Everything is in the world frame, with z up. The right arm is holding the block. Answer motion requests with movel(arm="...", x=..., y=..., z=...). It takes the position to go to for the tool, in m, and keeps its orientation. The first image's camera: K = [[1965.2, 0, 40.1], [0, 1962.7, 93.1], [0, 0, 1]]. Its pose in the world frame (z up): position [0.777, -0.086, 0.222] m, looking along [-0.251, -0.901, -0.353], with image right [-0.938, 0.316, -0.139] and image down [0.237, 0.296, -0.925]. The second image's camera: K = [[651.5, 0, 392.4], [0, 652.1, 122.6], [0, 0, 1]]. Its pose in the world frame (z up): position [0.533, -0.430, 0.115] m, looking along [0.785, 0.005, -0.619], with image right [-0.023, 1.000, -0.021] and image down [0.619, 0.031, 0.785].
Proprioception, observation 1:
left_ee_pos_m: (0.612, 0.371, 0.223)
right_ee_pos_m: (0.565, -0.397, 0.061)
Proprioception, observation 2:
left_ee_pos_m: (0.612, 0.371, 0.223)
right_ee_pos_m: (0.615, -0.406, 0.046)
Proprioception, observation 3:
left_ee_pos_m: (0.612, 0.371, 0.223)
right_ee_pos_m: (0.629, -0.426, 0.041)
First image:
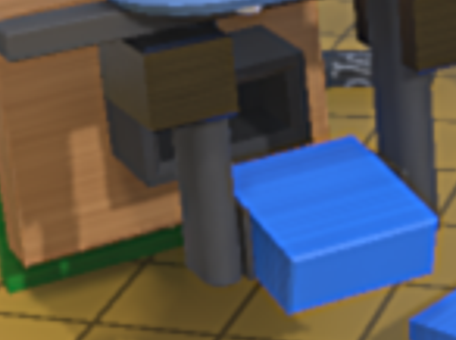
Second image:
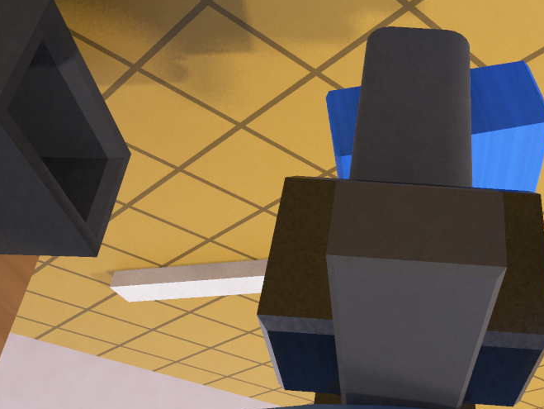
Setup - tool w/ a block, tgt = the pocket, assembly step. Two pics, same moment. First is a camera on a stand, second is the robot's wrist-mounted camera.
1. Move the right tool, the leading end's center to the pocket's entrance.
movel(arm="right", x=0.622, y=-0.471, z=0.038)
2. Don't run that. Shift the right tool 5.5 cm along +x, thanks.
movel(arm="right", x=0.684, y=-0.426, z=0.041)
